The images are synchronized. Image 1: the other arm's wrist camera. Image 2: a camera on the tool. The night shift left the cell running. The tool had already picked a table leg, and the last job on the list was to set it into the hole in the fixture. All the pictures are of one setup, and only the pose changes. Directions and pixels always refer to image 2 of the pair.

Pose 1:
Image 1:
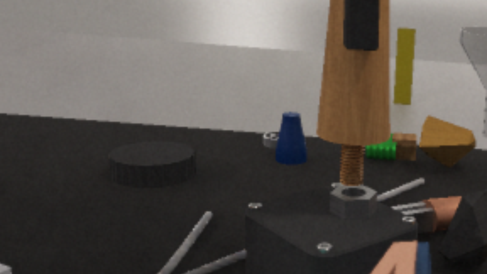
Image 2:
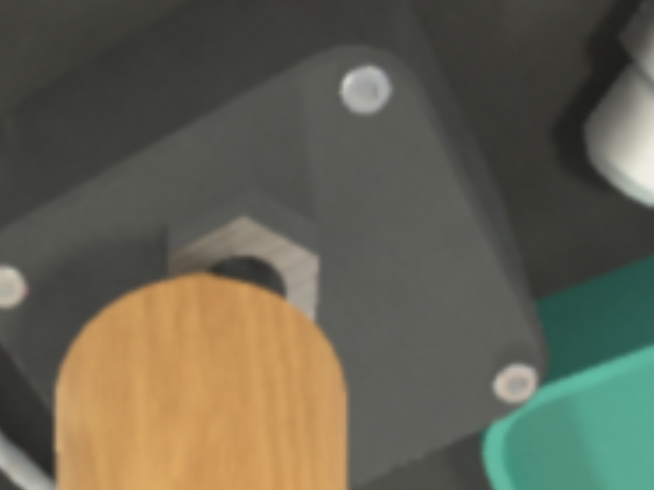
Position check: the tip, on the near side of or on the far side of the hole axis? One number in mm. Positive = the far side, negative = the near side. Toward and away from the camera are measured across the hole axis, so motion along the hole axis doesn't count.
0

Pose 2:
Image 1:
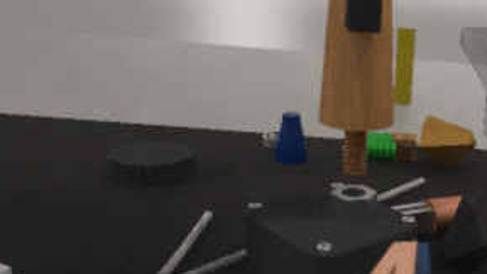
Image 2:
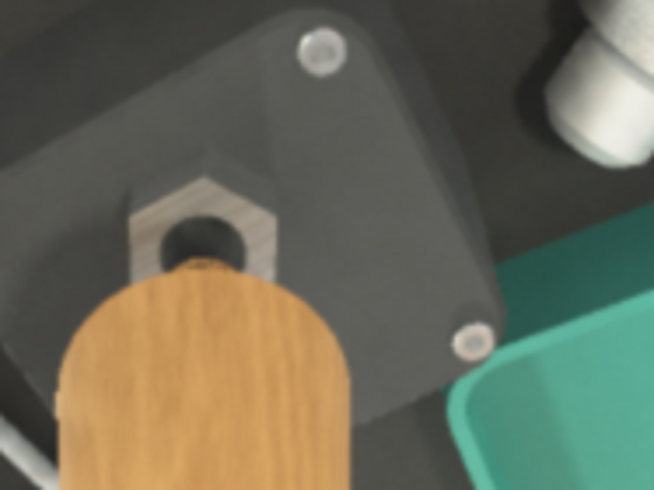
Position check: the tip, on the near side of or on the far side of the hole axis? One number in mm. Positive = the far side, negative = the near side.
0

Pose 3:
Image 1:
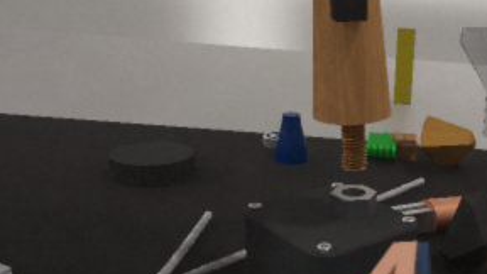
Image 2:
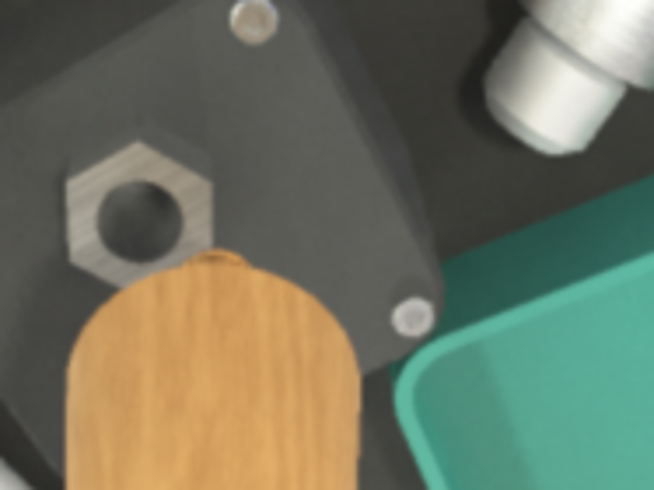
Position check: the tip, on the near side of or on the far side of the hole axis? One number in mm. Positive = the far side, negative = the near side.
+1

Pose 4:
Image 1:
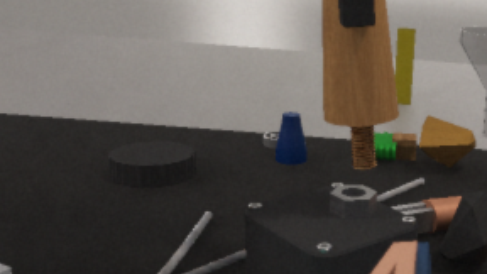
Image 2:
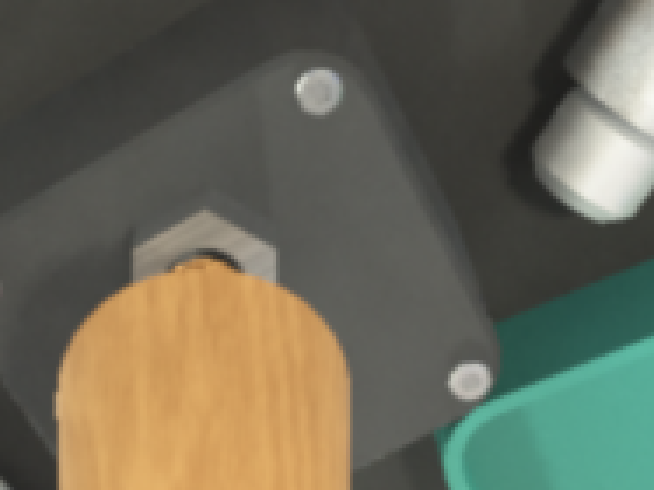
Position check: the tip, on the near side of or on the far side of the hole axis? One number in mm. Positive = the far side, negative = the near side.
-4
